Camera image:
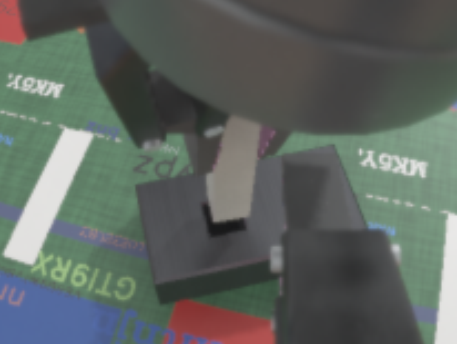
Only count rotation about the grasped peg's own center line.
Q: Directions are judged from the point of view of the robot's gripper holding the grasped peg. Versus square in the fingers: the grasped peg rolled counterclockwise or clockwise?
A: clockwise
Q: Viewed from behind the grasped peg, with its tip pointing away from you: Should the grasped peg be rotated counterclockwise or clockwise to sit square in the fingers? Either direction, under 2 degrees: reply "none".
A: counterclockwise
